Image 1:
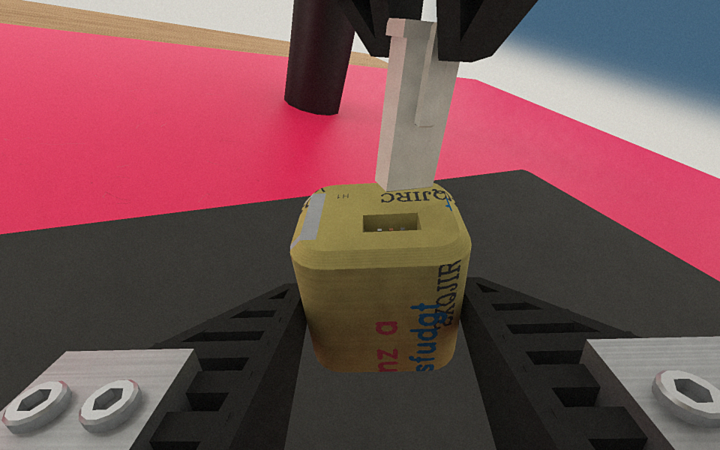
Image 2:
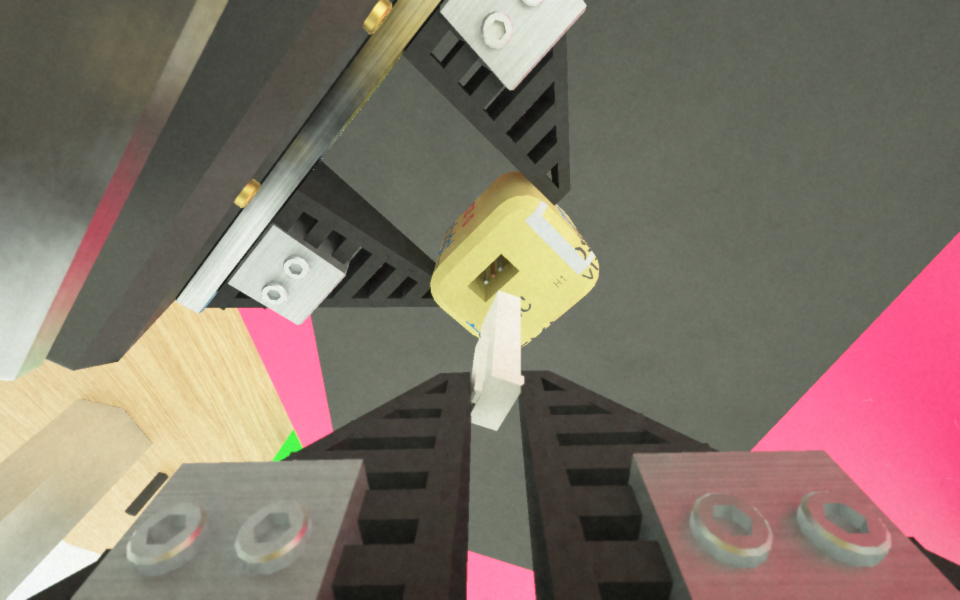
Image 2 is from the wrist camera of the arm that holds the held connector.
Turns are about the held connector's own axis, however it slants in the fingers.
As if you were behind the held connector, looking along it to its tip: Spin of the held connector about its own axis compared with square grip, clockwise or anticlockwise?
Clockwise

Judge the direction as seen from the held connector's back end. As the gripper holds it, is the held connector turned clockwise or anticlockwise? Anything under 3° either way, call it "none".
Clockwise

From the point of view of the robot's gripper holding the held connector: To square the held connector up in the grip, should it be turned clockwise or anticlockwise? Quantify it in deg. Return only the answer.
Anticlockwise, 23°

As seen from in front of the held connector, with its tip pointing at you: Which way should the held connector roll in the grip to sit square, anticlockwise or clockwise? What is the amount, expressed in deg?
Clockwise, 23°
